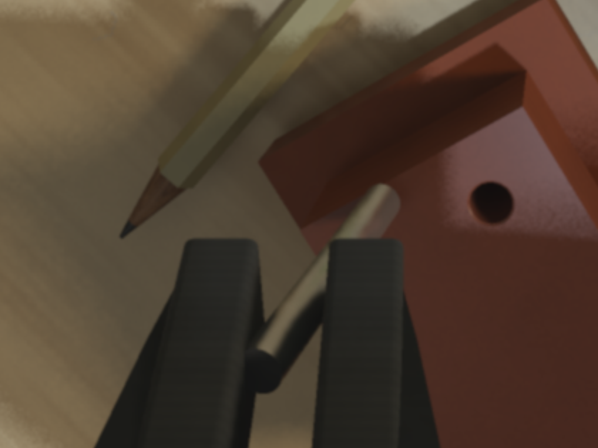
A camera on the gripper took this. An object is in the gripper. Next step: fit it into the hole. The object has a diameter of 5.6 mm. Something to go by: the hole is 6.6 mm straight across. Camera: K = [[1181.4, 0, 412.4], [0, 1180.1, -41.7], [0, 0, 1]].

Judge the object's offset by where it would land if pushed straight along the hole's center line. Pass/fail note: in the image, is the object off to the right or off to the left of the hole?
Off to the left

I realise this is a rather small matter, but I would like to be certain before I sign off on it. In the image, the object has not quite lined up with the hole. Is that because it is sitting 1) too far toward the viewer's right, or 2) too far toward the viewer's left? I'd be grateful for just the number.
2

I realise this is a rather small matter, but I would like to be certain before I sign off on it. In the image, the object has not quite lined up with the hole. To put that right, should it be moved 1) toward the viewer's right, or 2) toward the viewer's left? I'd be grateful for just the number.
1

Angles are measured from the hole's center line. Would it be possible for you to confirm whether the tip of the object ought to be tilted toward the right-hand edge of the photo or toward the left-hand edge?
It ought to be tilted toward the left-hand edge.

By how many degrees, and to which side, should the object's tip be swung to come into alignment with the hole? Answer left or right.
7 degrees, left

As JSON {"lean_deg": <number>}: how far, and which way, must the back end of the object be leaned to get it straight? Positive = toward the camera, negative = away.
{"lean_deg": 5}
